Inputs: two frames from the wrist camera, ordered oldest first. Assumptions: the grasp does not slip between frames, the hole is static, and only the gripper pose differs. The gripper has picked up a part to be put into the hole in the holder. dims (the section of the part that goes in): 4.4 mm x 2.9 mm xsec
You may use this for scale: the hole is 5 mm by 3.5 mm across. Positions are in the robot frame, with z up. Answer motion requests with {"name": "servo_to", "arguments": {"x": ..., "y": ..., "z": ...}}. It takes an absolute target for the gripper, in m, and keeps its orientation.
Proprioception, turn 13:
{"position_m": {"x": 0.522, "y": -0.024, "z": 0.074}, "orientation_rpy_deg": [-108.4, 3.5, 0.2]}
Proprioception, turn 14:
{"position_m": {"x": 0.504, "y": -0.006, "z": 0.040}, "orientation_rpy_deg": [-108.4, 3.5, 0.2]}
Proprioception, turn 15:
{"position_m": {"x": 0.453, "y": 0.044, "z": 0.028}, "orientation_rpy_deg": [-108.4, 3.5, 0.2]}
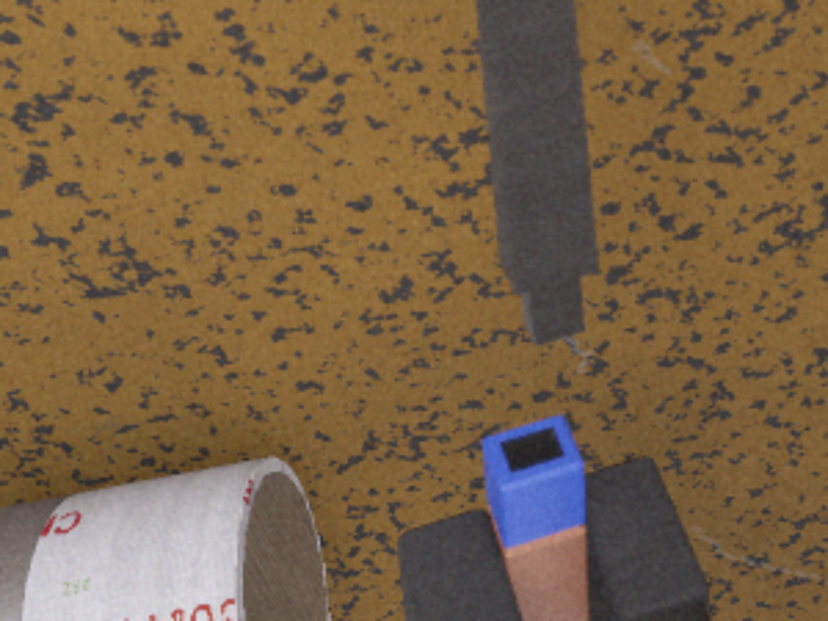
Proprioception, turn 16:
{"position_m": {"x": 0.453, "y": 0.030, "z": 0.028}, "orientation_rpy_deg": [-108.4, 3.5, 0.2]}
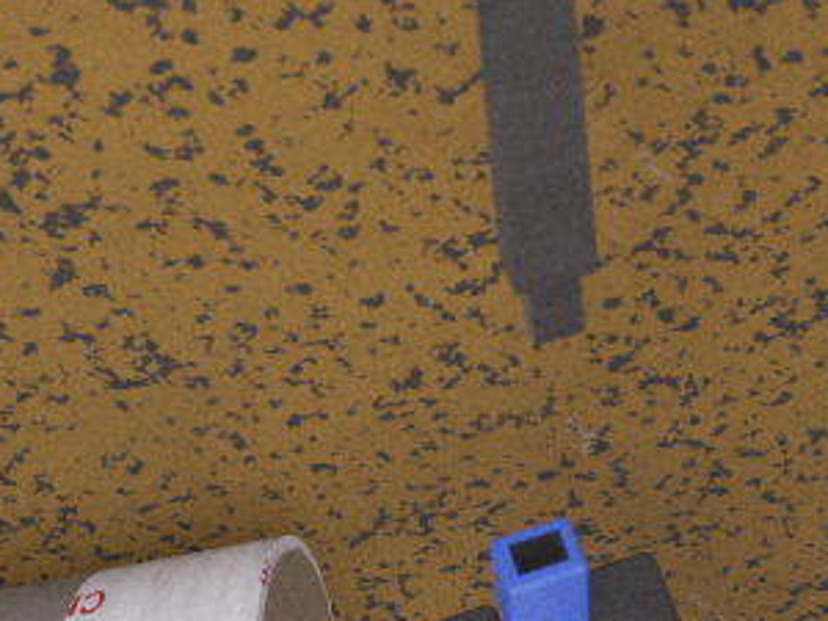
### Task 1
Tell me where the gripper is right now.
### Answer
{"x": 0.453, "y": 0.030, "z": 0.028}

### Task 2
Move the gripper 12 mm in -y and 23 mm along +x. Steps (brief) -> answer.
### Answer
Now at {"x": 0.453, "y": 0.030, "z": 0.028}
Move by {"x": 0.023, "y": -0.012, "z": 0.000}
x: 0.453 + 0.023 = 0.476
y: 0.030 - 0.012 = 0.018
z: 0.028 + 0.000 = 0.028
=> {"name": "servo_to", "arguments": {"x": 0.476, "y": 0.018, "z": 0.028}}

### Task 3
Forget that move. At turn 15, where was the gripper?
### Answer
{"x": 0.453, "y": 0.044, "z": 0.028}
